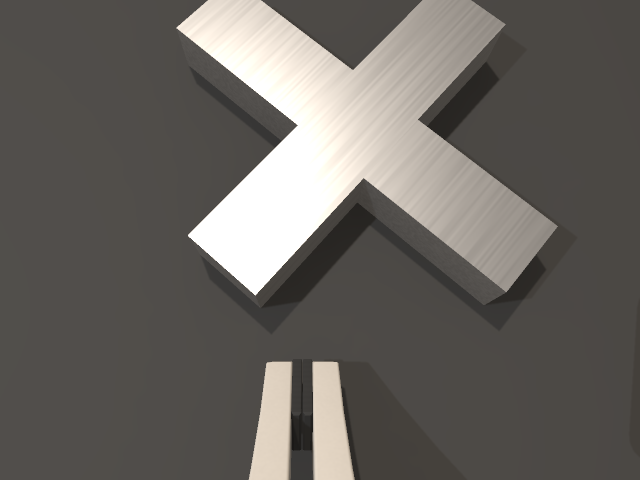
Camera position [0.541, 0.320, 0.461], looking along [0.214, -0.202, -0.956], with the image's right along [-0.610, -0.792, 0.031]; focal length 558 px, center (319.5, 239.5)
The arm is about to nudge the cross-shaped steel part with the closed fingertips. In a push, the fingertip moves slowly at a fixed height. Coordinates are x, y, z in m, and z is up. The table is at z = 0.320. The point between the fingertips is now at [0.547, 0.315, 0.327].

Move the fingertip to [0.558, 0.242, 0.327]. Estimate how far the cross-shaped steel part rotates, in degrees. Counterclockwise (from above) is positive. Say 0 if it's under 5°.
33
